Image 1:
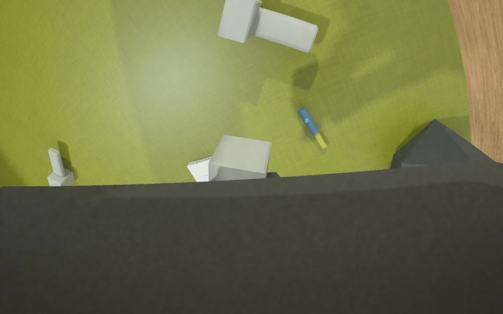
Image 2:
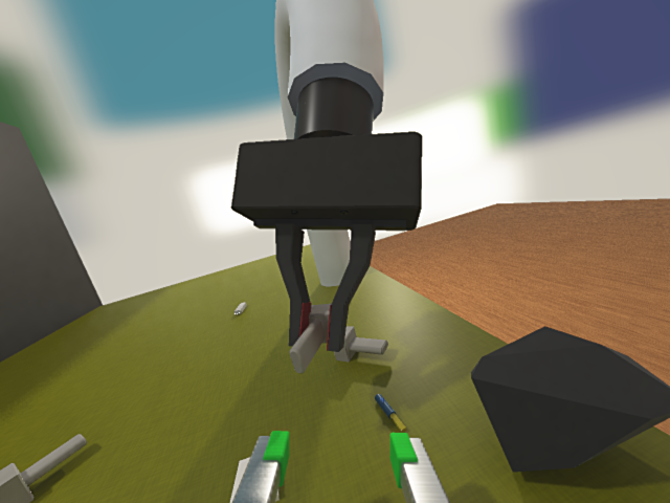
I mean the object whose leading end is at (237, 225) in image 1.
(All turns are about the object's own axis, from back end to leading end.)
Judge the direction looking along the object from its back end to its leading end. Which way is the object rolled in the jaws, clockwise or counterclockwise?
Clockwise
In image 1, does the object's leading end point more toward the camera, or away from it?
Away
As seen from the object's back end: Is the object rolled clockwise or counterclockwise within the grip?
Clockwise
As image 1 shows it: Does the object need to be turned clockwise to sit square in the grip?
No
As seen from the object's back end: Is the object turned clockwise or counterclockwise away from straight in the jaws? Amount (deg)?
Clockwise, 13 degrees
